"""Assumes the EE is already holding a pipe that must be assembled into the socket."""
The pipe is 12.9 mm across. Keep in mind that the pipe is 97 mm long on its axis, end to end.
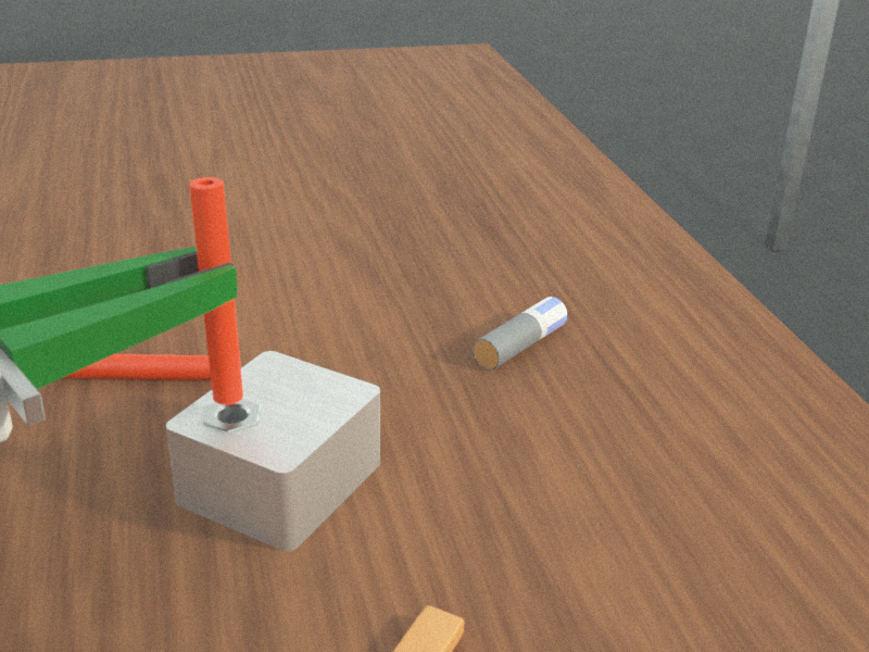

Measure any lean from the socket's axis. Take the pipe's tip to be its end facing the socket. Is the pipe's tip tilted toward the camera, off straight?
Yes.
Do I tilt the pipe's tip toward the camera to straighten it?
No.
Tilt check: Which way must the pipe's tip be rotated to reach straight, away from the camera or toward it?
The tip must be rotated 3° away from the camera.
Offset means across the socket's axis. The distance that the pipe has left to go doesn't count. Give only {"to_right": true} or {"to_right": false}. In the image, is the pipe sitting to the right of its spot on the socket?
{"to_right": false}
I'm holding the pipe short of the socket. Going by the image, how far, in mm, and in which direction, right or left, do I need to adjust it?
1.0 mm, right
